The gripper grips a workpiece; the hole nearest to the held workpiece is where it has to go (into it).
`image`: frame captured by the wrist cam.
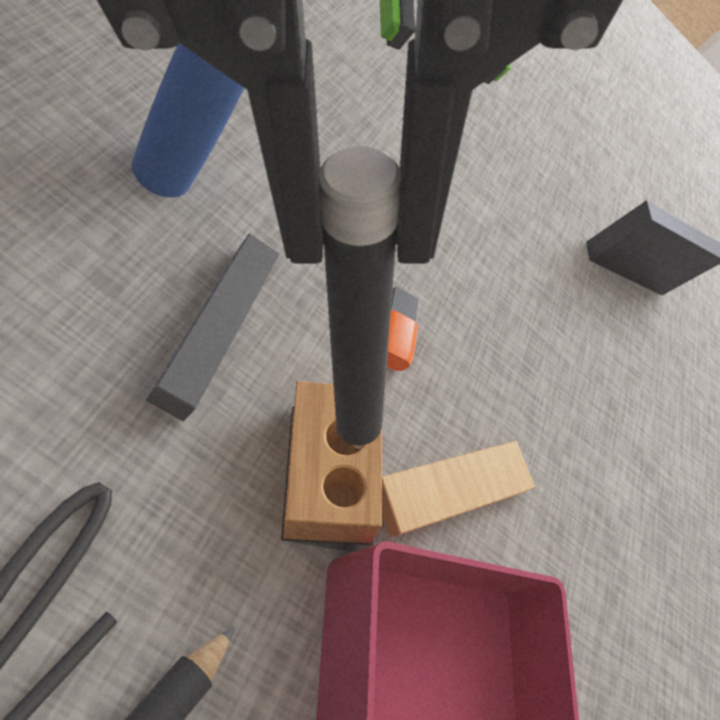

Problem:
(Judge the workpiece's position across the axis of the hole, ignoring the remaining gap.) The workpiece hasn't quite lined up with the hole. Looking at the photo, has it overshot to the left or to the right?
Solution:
It has overshot to the right.

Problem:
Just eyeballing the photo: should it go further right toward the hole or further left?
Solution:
It should go further left.

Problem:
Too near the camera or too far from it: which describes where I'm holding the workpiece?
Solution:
Too far from it.

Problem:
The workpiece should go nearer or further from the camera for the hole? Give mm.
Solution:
Nearer, 2 mm.

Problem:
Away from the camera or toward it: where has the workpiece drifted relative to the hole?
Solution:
Away from it

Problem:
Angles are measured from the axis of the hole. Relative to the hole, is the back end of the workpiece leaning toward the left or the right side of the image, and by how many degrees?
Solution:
Toward the left side, 7 degrees
